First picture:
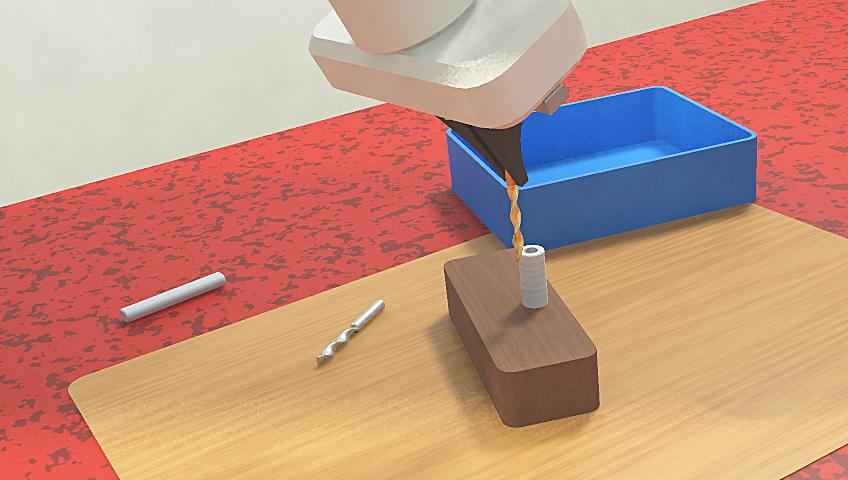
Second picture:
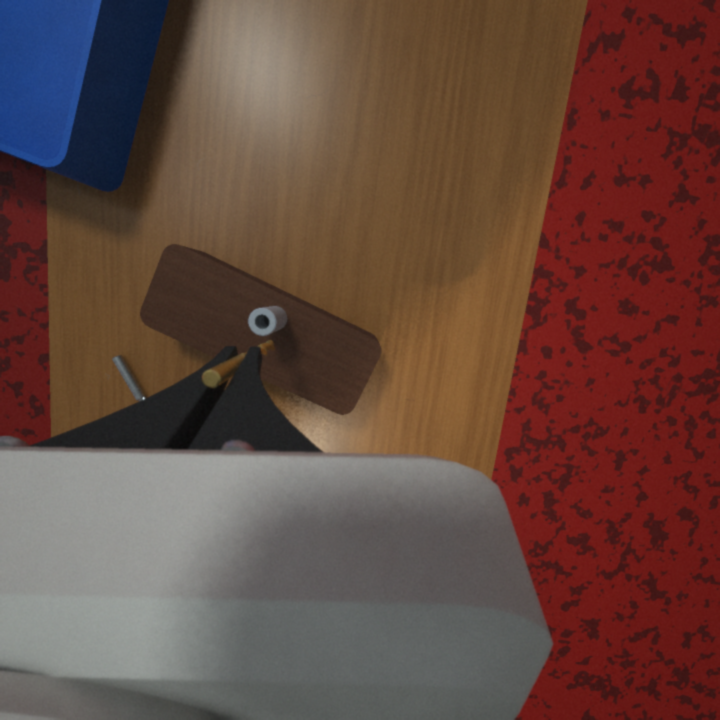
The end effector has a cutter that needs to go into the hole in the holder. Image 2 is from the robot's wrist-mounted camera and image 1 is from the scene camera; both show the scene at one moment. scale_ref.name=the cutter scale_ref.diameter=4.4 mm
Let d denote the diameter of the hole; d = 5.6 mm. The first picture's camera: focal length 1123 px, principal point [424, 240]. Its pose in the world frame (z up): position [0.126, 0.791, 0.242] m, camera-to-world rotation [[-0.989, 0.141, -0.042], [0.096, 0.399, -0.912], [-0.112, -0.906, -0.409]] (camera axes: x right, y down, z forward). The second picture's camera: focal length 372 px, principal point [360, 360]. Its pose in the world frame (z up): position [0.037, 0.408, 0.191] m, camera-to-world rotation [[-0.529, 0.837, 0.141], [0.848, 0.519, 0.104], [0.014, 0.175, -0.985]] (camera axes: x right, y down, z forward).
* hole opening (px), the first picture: [531, 250]
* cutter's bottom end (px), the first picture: [519, 259]
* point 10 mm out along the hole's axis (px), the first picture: [529, 227]
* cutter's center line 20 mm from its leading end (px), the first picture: [515, 213]
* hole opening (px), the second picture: [262, 322]
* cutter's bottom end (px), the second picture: [271, 345]
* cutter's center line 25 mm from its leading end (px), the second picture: [252, 356]
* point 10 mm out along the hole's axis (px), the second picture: [255, 324]
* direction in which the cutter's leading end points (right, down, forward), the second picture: [0.01, -0.18, 0.98]
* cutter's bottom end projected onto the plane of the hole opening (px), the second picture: [271, 345]
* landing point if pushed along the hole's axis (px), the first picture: [519, 259]
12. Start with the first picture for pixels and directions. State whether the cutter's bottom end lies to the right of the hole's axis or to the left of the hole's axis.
left
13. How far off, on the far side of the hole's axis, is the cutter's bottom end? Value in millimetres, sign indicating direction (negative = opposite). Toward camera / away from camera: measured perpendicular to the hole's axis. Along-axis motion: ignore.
-8.2
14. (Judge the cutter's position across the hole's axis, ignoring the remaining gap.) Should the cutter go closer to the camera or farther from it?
Farther
